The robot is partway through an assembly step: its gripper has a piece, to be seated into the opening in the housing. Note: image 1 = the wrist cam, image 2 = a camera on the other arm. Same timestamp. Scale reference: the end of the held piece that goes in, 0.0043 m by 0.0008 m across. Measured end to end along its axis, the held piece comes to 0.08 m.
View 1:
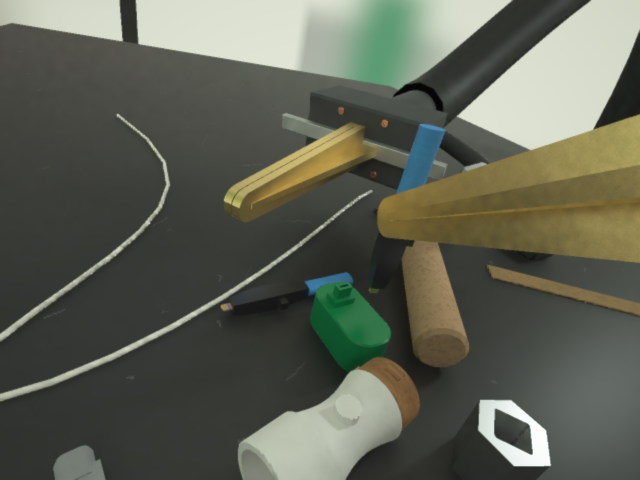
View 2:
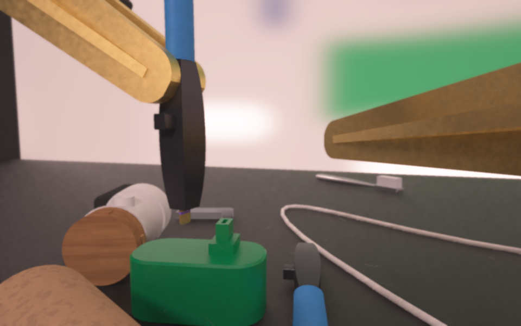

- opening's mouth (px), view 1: x=344, y=285
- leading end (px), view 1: x=373, y=292
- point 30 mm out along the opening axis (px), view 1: x=359, y=233
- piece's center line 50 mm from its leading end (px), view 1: x=406, y=199
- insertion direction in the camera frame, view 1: [-0.19, 0.84, 0.51]
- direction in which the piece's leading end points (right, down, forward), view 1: [-0.20, 0.83, 0.52]
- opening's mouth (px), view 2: x=224, y=221
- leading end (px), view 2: x=185, y=223
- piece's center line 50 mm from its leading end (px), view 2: x=180, y=58
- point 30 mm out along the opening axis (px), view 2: x=223, y=131
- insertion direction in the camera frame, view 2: [0.00, 1.00, 0.10]
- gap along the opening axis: 1.6 mm
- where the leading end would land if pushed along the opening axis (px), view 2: x=185, y=228
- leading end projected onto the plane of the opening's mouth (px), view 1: x=372, y=295
